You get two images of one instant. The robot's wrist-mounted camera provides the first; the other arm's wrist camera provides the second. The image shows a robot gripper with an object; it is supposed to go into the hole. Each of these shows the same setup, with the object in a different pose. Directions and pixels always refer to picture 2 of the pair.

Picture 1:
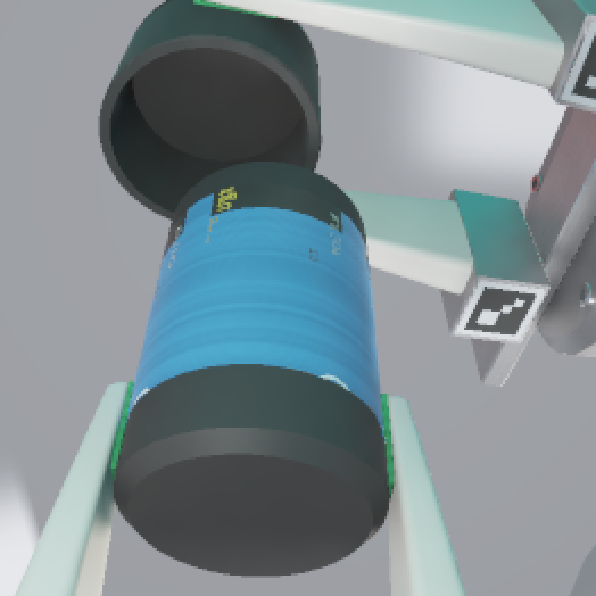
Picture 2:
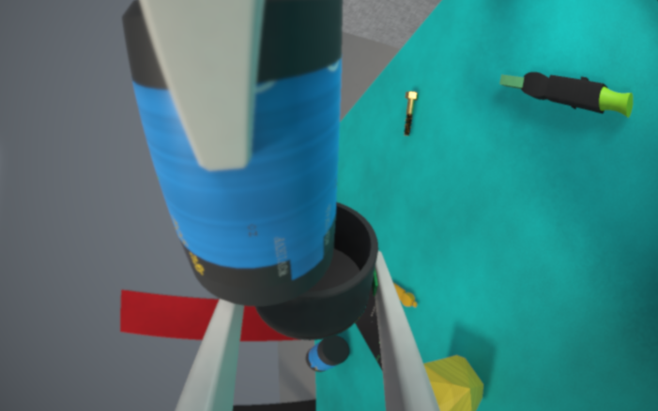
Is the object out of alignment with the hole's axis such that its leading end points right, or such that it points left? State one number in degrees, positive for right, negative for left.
0
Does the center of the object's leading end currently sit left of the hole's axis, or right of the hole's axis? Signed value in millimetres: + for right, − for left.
-12
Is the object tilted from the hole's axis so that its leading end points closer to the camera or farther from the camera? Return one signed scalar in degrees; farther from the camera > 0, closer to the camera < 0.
0

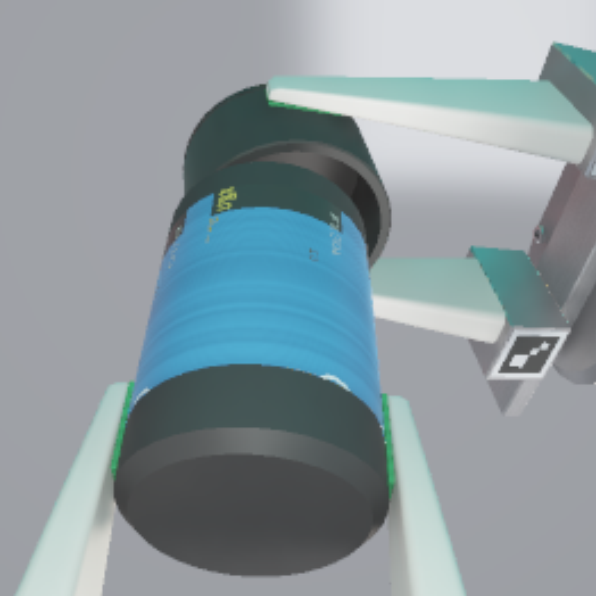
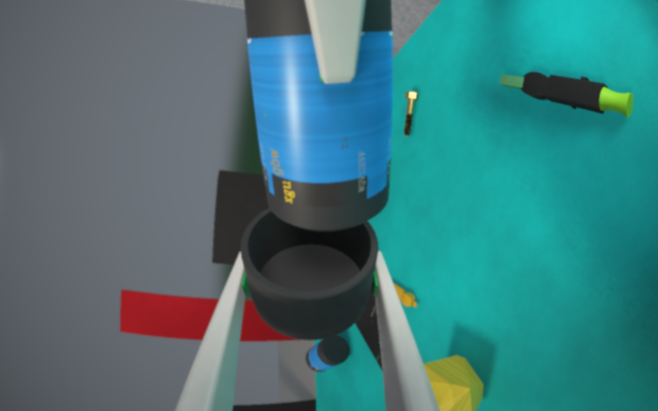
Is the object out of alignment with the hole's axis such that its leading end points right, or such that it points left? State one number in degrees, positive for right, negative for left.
+3
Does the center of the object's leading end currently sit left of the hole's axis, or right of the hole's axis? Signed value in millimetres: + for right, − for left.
+5
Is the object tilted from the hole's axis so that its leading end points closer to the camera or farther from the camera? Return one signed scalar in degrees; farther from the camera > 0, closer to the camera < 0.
-8

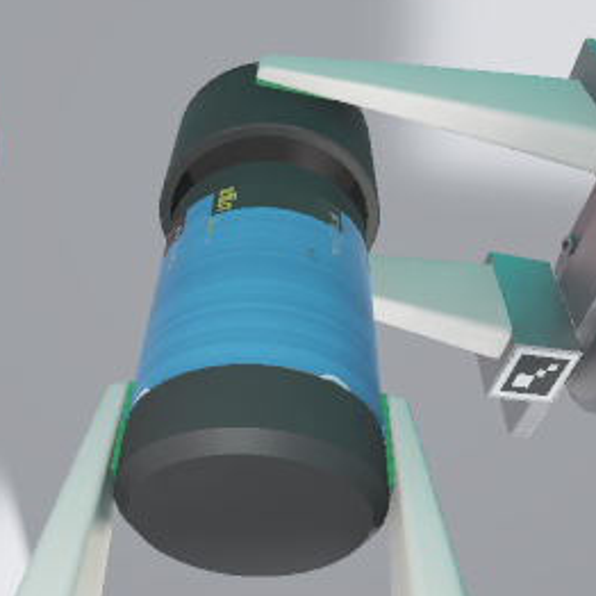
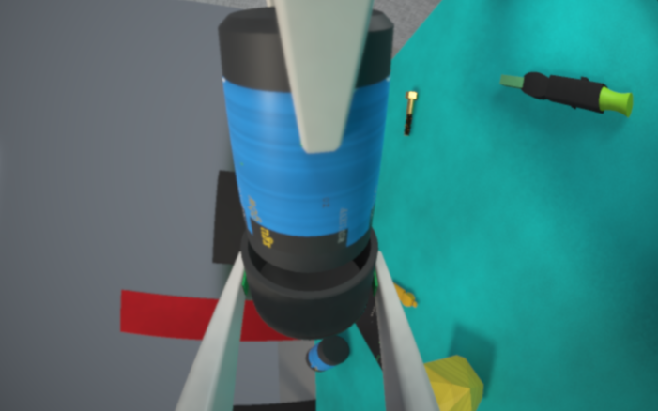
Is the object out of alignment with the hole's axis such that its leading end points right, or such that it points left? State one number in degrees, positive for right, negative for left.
0
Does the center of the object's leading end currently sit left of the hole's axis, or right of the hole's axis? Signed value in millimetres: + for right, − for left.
0
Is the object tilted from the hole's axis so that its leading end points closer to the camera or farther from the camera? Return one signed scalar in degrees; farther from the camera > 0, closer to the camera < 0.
0

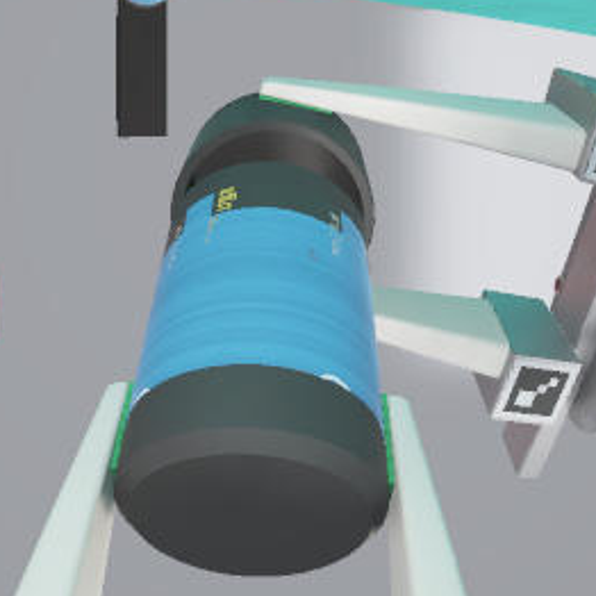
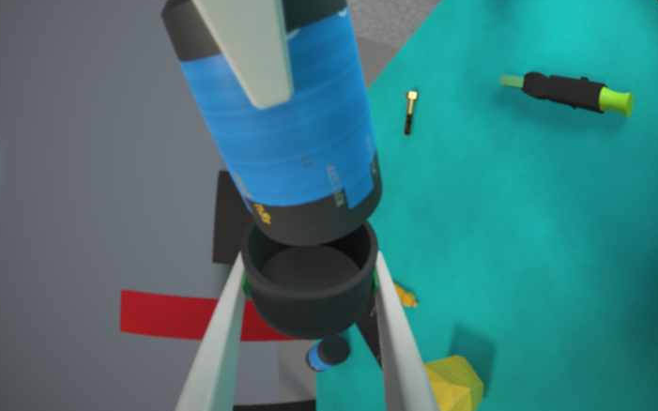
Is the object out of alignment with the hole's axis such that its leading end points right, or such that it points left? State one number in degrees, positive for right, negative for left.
+14
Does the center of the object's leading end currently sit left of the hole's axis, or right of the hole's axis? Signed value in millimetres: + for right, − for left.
+2
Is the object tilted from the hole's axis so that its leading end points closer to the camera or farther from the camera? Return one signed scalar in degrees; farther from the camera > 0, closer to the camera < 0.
+3

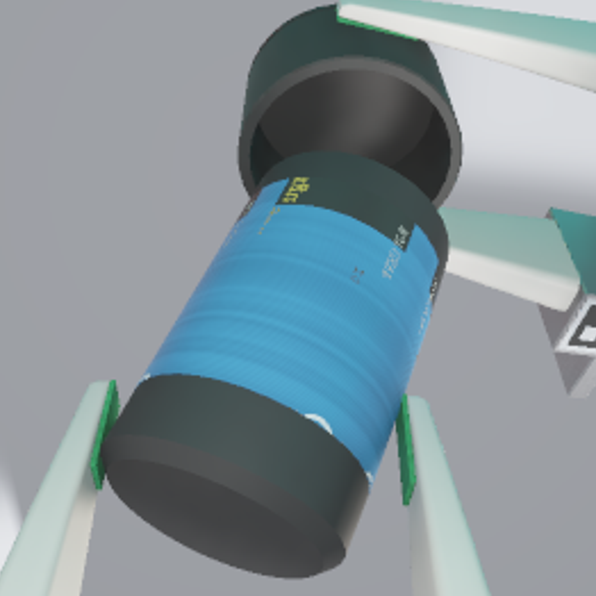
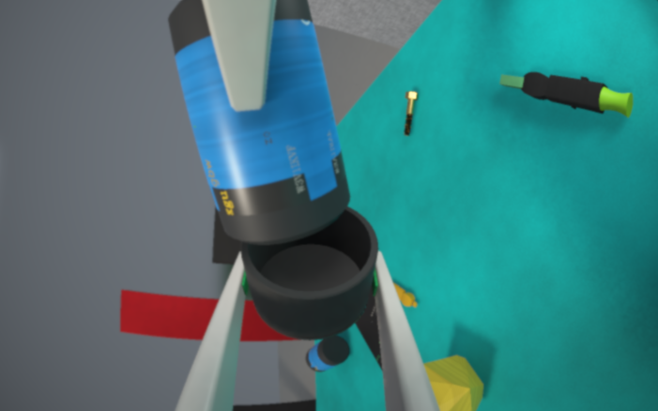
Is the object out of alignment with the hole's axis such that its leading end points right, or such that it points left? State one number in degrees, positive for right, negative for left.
+11
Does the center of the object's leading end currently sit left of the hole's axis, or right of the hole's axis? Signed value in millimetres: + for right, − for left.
-5
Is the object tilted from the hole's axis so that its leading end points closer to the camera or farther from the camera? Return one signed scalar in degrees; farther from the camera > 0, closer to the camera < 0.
-19

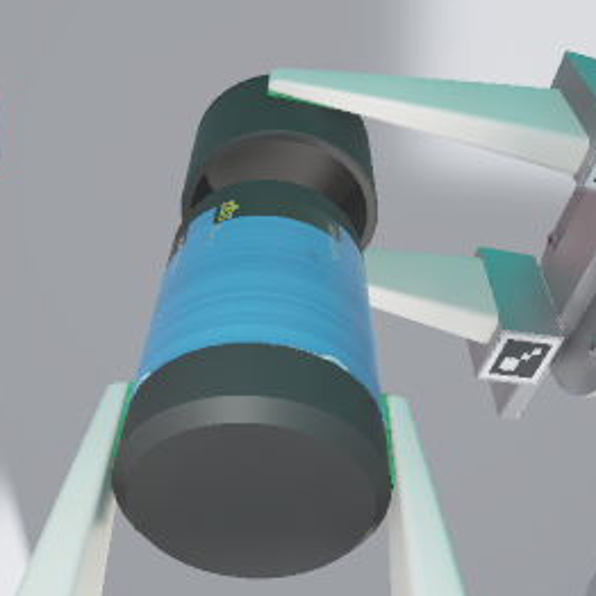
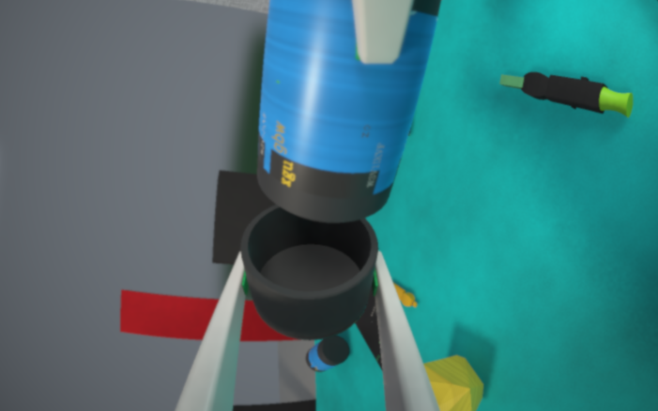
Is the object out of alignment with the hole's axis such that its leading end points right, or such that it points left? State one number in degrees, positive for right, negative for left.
-8
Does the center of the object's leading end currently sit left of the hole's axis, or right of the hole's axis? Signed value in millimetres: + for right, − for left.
+4
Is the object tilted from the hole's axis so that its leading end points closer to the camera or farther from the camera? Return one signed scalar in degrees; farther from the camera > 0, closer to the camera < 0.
-2
